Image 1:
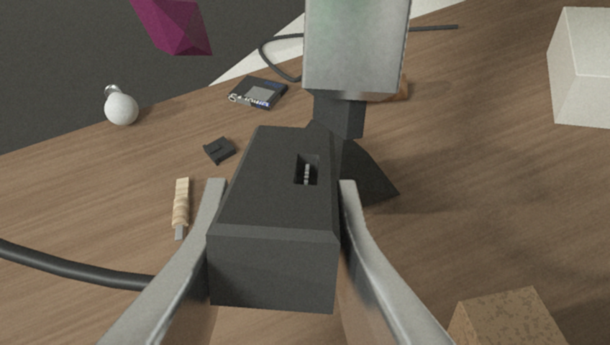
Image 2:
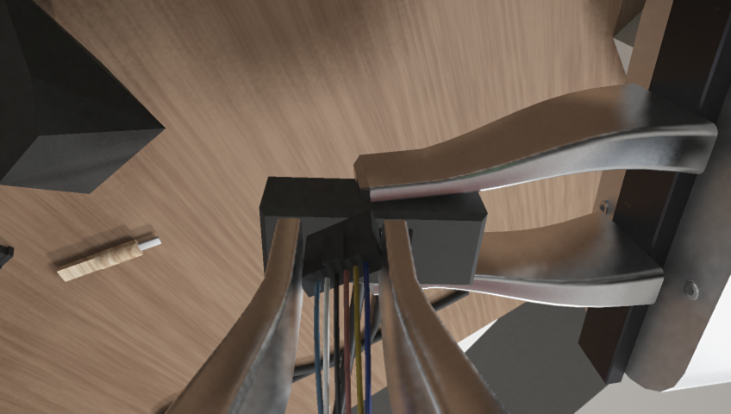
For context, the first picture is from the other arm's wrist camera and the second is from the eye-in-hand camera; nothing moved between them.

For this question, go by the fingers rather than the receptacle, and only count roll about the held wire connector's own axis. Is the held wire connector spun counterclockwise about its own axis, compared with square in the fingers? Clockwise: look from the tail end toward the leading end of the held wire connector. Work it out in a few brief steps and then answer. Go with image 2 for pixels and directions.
Across its leading end, its midline runs from (310, 243) to (374, 216)
Square in the fingers, that would run from (306, 229) to (377, 230)
So it's rolled about 28° counterclockwise
=> yes

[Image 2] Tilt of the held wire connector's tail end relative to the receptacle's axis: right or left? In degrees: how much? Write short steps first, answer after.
Leading end at (342, 230)
10 mm back along its center line: (341, 259)
If it were straight, that would be at (341, 259)
The difference has a component of 0.0 px left
At about 5.19 px/mm, that's 0.0 / 5.19 = 0.0 mm
Its tail end leans asin(0.0 / 10) = 0° that way
=> 0°

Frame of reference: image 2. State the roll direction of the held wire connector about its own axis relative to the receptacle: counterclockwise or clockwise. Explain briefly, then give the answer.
Across its leading end, its midline runs from (310, 243) to (374, 216)
Matched to the receptacle, that would run from (306, 229) to (377, 231)
So it's rolled about 28° counterclockwise
=> counterclockwise

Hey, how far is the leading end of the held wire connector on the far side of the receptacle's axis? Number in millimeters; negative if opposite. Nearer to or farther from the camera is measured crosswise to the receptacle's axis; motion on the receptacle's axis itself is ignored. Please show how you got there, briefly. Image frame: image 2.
Image 2: leading end at (342, 230), receptacle at (378, 236)
Image 1: leading end at (336, 128), receptacle at (307, 168)
Let g be the gap along the axis, d the offset away from image 2's camera, and s the offset to the right in image 2
s ≈ -7.9 mm
In image 2 it looks -2.1 mm out along the axis: 0.57 g + 0.82 d + 0.05 s = -2.1
In image 1 it looks 9.1 mm out along the axis: 0.91 g - 0.03 d - 0.42 s = 9.1
Solving: g = 6.1 mm, d = -6.4 mm
=> -6.4

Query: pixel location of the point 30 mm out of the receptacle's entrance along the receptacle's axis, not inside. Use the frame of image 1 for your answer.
(315, 14)

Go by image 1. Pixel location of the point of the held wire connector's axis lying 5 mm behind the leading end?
(338, 106)

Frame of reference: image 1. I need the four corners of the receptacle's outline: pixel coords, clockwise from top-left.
(297, 153), (319, 154), (318, 185), (292, 184)

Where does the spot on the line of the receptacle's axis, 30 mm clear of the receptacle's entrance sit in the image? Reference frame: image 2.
(388, 335)

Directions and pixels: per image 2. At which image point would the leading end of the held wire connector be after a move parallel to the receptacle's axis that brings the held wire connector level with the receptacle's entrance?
(342, 214)

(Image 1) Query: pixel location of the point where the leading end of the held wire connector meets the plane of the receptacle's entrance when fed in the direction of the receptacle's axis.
(333, 154)

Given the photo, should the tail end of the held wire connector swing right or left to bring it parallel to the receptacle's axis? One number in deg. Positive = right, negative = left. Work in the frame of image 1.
0
